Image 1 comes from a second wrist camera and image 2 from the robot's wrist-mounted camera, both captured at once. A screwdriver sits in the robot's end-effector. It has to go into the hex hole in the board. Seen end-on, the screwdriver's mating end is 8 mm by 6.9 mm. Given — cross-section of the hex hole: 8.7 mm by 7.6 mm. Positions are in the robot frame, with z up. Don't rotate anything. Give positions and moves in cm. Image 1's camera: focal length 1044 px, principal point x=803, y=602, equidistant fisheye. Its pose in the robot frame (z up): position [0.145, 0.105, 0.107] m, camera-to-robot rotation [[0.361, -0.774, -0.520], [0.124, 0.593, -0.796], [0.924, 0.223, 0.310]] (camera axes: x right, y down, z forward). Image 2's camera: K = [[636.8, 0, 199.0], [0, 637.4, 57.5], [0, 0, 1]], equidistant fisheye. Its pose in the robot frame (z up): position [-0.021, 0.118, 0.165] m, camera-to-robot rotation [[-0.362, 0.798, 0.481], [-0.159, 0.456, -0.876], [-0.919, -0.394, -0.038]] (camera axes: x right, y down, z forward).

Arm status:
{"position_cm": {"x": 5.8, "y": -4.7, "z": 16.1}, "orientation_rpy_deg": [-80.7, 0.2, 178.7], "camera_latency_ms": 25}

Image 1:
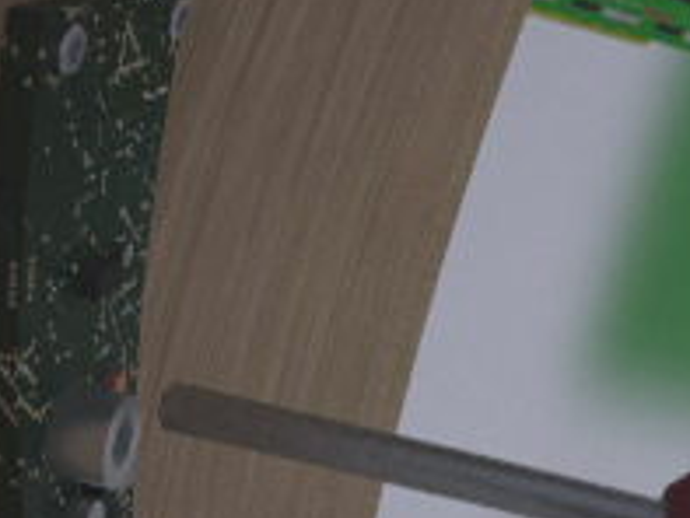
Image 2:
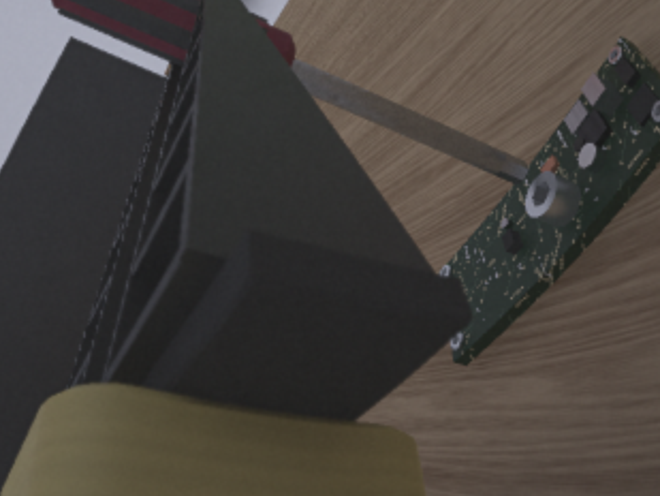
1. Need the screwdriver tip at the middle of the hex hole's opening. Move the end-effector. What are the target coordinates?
{"x": 5.6, "y": -3.6, "z": 15.8}
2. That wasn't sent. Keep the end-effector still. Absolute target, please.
{"x": 5.8, "y": -4.7, "z": 16.1}
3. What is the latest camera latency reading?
25 ms
